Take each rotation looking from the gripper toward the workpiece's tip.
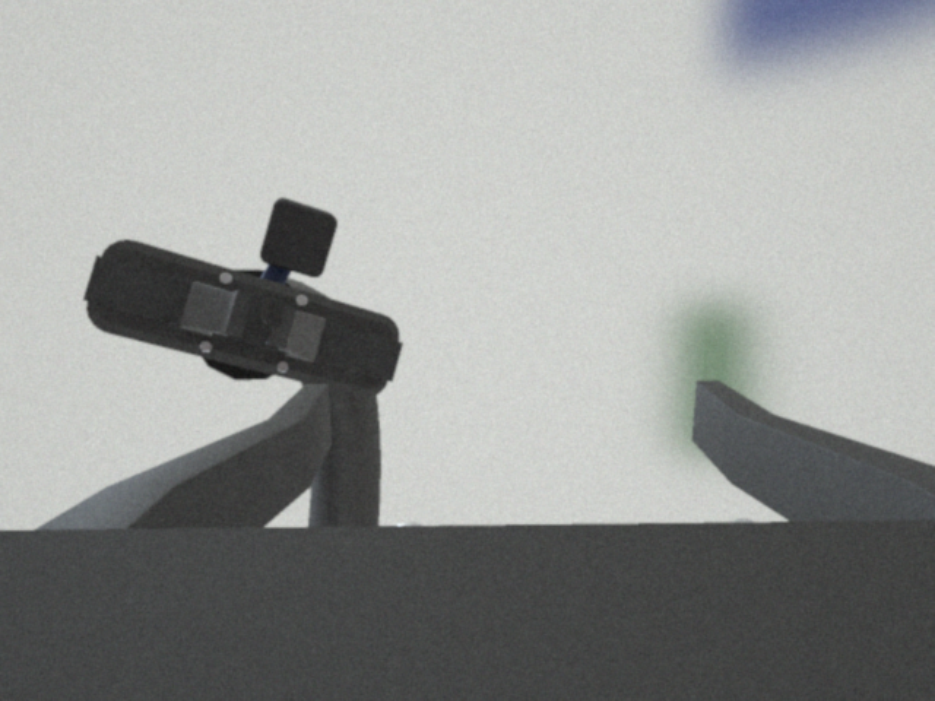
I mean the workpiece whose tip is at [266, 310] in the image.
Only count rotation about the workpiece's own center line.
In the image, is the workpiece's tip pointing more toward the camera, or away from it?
toward
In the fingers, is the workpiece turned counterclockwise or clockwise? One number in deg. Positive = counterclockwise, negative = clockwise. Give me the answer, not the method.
-19
